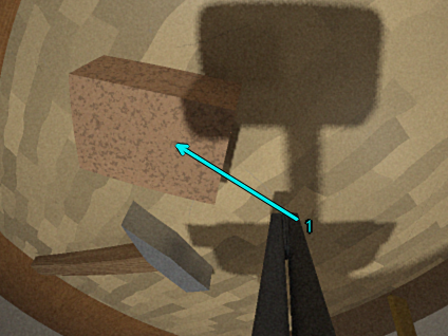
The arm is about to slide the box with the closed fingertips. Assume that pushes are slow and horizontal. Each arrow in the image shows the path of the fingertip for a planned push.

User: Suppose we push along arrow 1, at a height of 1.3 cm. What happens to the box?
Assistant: It slides along with almost no turn.
